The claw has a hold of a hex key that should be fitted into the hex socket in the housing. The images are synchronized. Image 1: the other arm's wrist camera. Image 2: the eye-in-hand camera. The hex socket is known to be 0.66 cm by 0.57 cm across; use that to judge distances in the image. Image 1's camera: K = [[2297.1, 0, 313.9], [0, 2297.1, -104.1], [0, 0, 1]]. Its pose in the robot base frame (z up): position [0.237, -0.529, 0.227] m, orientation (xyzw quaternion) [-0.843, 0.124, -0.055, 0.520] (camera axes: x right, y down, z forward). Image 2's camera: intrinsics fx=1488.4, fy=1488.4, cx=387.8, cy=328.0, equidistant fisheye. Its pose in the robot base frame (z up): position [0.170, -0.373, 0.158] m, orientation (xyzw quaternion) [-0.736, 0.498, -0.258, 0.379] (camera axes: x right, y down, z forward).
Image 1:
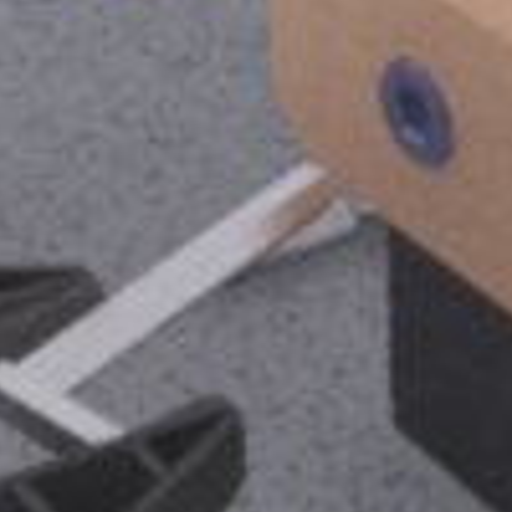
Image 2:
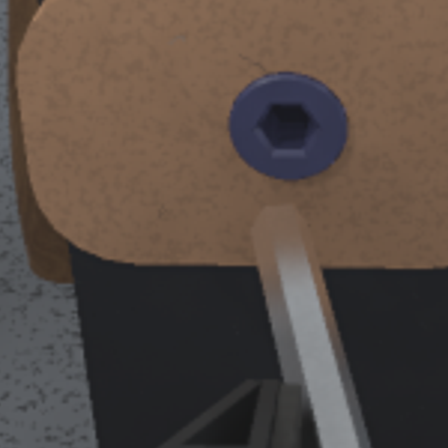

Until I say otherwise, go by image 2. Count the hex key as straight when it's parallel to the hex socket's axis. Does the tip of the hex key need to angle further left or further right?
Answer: Further right
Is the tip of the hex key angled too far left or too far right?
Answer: Too far left
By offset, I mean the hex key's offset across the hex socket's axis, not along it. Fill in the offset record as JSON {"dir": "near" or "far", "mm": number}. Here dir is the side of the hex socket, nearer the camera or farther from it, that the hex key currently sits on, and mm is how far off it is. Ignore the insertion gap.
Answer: {"dir": "far", "mm": 4.1}
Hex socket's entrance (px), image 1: (411, 114)
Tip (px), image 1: (318, 185)
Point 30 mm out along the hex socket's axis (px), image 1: (199, 204)
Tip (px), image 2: (278, 224)
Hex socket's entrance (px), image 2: (287, 130)
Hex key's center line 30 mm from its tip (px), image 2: (323, 401)
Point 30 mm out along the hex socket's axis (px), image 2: (259, 274)
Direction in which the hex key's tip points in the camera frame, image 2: [-0.20, -0.60, 0.78]
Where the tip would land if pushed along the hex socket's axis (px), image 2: (290, 162)
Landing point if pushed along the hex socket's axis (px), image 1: (412, 144)
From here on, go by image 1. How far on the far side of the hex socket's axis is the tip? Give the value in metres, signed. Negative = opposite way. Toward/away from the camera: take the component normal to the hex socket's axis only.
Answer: +0.0025
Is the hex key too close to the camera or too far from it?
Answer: Too far
